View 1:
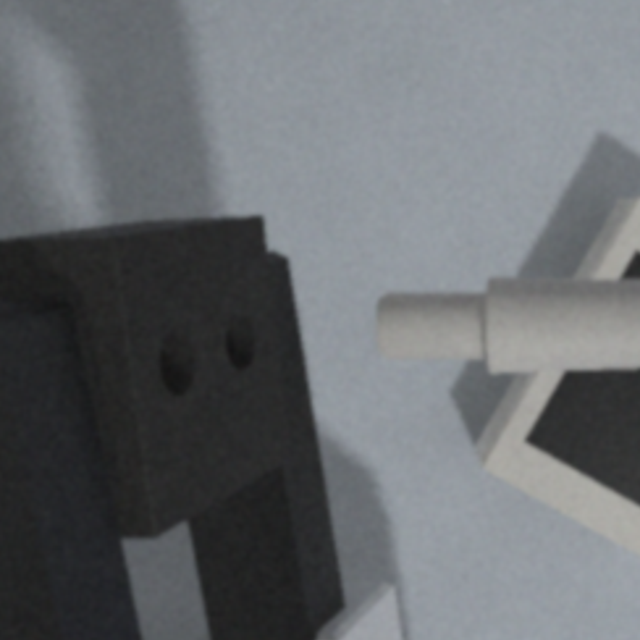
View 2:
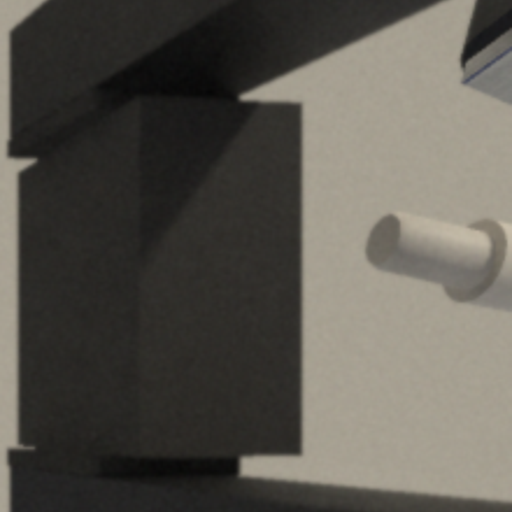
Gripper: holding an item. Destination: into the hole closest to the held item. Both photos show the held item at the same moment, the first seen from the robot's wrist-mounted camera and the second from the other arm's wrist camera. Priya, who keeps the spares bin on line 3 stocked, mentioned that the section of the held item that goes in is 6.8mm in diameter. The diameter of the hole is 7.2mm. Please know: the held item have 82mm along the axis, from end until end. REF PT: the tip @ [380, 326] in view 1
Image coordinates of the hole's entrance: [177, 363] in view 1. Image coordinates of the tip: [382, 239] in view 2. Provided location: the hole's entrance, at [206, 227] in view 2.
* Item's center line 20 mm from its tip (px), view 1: [576, 324]
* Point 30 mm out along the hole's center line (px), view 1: [443, 360]
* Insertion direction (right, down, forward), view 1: [-0.97, -0.01, 0.24]
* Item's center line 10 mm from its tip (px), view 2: [463, 258]
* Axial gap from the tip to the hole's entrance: 23.4 mm
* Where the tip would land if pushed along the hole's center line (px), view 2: [189, 235]
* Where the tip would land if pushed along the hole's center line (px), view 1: [175, 330]

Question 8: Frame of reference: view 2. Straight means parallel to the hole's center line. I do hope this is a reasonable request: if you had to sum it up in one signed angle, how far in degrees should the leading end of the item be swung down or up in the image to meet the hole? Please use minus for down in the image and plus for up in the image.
-11°

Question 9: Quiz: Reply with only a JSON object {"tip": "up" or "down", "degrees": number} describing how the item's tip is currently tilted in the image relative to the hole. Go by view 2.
{"tip": "up", "degrees": 11}

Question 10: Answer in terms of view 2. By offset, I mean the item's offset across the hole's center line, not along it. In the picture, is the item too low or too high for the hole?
It's too low in the picture.

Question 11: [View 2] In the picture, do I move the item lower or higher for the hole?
Move it higher in the picture.

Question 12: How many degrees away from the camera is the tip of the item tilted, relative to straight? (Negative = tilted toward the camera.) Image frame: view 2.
4°

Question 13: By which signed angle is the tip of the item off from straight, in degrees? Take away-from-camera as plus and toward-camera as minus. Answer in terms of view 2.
+4°

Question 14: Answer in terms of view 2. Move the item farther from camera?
No

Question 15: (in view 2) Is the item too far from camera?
Yes

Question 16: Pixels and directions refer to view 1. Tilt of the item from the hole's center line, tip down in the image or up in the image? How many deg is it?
0 degrees
